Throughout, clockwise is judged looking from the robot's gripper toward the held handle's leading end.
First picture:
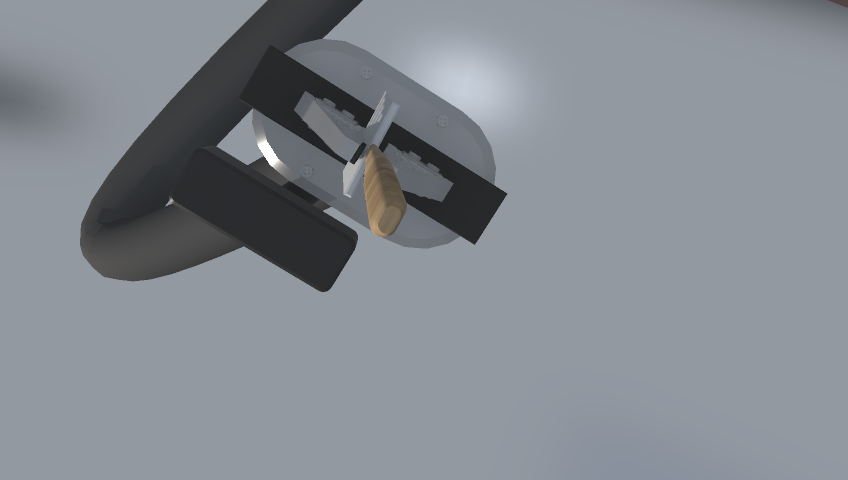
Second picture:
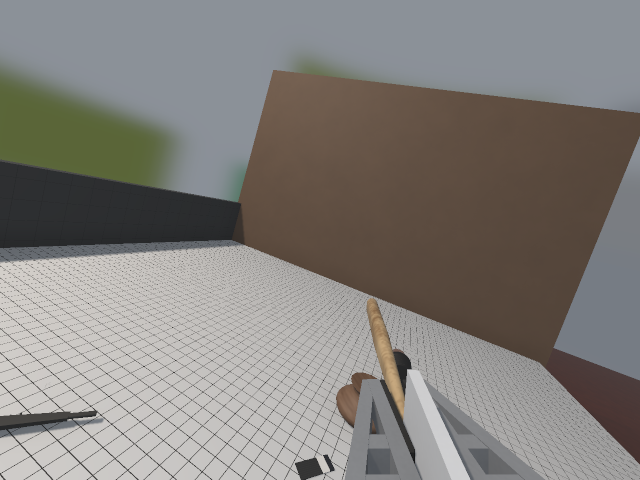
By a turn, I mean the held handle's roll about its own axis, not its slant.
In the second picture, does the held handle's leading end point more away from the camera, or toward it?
Away

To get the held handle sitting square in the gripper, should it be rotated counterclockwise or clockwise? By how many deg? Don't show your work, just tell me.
3.3 degrees counterclockwise
